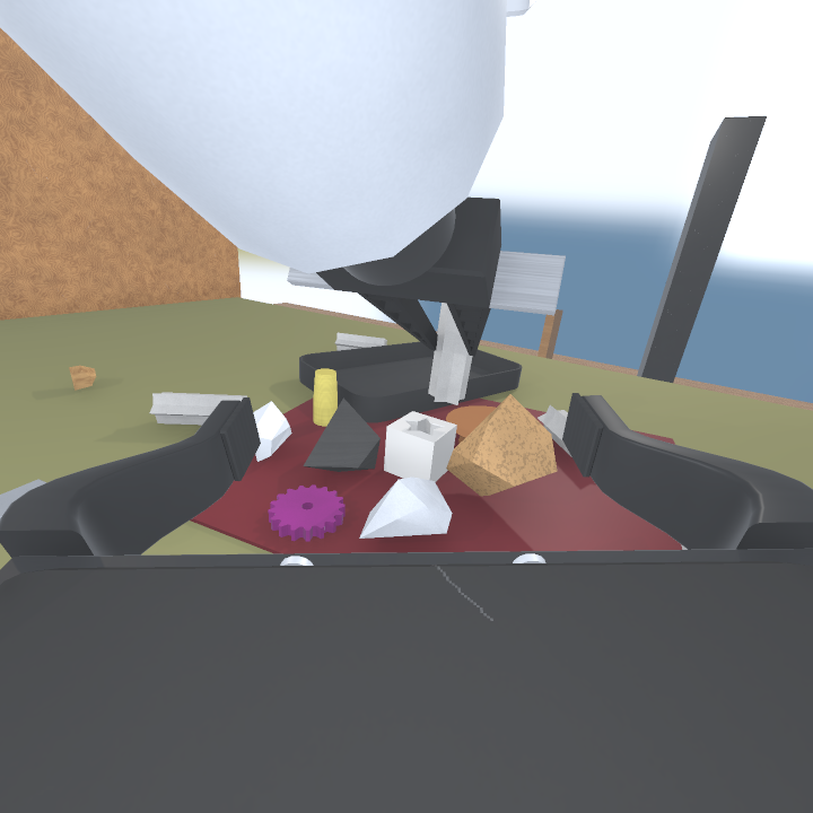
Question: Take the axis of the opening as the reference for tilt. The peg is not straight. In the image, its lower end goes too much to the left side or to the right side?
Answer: left
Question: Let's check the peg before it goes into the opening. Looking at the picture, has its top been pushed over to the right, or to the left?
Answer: Right
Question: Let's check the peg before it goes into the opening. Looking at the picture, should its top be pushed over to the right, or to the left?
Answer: Left
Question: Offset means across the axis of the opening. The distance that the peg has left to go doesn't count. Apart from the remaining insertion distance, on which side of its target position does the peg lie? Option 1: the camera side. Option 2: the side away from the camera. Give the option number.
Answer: 2
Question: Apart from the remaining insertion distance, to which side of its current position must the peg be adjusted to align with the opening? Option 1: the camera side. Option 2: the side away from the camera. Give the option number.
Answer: 1
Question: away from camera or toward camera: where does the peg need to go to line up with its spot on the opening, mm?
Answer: toward camera, 12.1 mm
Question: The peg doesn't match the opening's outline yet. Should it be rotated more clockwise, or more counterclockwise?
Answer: It should be rotated more clockwise.
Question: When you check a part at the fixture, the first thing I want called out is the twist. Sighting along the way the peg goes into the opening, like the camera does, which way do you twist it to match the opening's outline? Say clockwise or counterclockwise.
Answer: clockwise
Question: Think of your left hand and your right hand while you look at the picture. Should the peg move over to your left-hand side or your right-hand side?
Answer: It should move over to the left-hand side.
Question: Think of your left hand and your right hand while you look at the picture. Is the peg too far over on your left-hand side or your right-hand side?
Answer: It's too far over on the right-hand side.
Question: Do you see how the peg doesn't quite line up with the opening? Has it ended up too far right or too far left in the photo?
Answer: It's ended up too far right.
